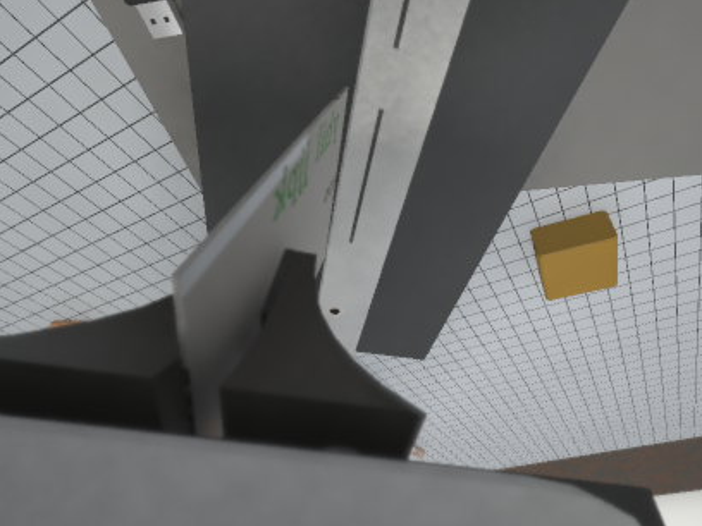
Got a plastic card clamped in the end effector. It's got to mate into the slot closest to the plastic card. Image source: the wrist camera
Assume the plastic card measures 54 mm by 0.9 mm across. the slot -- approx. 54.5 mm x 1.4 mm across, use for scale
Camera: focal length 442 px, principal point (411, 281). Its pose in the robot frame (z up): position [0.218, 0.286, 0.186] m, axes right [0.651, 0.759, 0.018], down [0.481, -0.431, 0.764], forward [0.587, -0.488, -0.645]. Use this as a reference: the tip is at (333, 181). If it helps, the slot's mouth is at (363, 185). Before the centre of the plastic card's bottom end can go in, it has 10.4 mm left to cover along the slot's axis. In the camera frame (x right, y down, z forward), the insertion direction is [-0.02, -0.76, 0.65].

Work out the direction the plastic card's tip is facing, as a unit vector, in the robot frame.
[0.25, -0.08, -0.96]
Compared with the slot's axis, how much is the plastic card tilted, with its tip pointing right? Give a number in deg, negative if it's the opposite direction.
9
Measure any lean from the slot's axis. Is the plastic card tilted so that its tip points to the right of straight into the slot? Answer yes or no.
yes
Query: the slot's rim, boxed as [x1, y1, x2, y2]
[349, 111, 383, 241]
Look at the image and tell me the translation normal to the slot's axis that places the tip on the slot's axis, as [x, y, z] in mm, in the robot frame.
[12.0, -0.3, 0.0]
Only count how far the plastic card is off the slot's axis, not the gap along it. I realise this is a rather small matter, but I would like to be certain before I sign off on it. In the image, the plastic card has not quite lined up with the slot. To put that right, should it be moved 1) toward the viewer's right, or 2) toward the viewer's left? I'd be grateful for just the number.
1
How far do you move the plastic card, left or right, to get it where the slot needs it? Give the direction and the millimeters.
9.2 mm right
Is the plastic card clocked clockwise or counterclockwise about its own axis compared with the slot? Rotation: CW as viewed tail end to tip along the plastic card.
counterclockwise
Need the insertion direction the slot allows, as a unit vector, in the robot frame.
[0.00, 0.00, -1.00]
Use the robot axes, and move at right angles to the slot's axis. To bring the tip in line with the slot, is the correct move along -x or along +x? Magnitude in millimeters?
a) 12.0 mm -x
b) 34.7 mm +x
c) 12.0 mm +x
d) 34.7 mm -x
c
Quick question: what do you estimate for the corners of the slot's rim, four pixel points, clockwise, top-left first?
(378, 111), (383, 112), (352, 241), (349, 240)
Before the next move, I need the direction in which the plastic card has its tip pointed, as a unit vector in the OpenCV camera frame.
[0.09, -0.58, 0.81]
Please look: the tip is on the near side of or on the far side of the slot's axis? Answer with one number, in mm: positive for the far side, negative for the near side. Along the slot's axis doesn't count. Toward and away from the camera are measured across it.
-7.6
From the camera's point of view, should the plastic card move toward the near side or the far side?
Toward the far side.
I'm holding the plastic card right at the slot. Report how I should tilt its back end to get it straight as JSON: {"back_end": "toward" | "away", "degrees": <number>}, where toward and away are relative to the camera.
{"back_end": "away", "degrees": 13}
